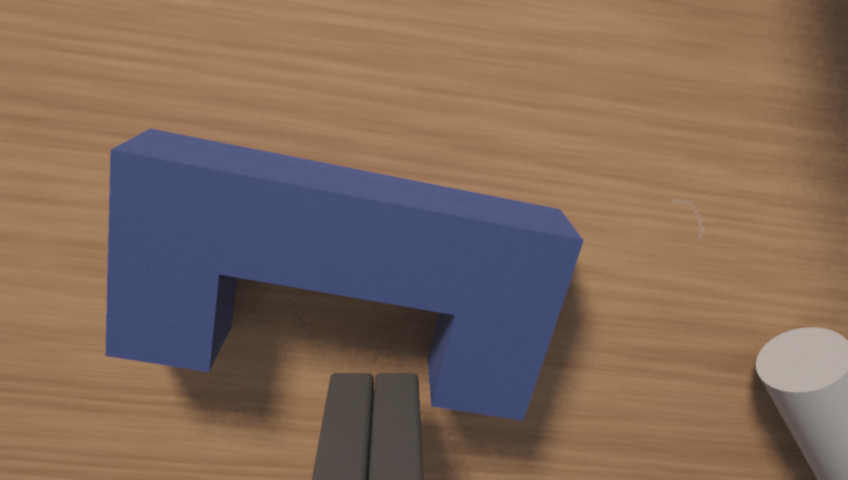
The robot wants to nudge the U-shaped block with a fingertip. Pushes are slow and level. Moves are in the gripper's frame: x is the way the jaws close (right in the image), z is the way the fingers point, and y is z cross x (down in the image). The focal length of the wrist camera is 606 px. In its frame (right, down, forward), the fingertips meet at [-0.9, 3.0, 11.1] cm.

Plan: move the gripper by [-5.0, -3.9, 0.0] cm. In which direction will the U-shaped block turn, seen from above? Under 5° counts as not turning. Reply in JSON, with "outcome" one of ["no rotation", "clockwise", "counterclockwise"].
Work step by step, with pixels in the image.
The push goes from [374, 401] to [53, 194].
In the image, it goes mostly left.
The center of mass is at [346, 262]. Projected to the push's height, it's at [344, 268].
The push's line passes below the center of mass.
Pushing left, below the center of mass, turns it clockwise.
Answer: {"outcome": "clockwise"}

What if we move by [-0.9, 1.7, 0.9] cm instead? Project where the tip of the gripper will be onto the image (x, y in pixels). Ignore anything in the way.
[331, 445]

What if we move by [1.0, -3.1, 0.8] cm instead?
[433, 225]
